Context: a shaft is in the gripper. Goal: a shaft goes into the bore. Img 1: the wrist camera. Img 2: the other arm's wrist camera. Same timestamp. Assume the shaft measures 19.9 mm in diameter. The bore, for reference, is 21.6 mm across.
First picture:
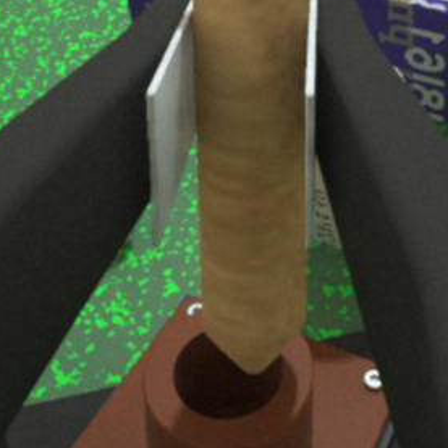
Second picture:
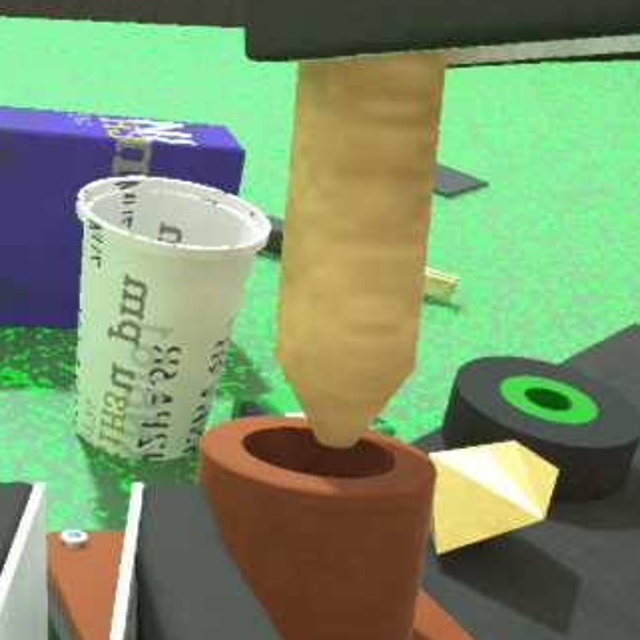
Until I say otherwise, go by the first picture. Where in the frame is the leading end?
(254, 363)
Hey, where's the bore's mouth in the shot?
(228, 369)
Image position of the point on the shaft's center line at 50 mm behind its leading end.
(252, 141)
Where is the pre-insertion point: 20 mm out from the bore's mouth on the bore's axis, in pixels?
(227, 290)
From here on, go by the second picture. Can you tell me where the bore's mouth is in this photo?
(318, 451)
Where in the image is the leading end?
(336, 442)
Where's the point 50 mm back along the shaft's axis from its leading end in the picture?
(369, 85)
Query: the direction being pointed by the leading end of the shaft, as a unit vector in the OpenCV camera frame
[-0.07, 0.98, 0.19]
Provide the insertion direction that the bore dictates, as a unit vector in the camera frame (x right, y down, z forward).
[-0.11, 0.97, 0.24]
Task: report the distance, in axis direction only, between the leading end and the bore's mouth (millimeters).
0 mm
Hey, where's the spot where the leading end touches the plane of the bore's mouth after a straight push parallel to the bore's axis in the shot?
(336, 444)
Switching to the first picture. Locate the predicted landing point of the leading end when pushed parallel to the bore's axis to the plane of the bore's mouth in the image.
(254, 364)
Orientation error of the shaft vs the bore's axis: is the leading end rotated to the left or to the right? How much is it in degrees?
0°
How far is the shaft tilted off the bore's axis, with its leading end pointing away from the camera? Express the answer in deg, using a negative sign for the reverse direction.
-3
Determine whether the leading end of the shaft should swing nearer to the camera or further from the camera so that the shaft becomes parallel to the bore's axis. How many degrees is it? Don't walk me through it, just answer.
further, 3°
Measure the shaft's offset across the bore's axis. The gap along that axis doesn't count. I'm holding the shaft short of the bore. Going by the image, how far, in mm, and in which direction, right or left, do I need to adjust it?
5 mm, left
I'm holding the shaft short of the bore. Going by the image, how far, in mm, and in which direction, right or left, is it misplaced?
5 mm, right
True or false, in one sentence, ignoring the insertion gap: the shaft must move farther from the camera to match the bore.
False, it must not move farther from the camera.
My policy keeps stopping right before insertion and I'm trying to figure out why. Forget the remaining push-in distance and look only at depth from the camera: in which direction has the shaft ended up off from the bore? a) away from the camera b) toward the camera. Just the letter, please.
a
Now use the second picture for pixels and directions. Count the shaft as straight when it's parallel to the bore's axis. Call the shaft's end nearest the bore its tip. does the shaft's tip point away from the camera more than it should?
no
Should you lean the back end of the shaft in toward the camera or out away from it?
toward
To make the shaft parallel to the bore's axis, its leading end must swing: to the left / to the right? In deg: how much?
left, 3°
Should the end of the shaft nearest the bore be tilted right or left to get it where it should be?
left
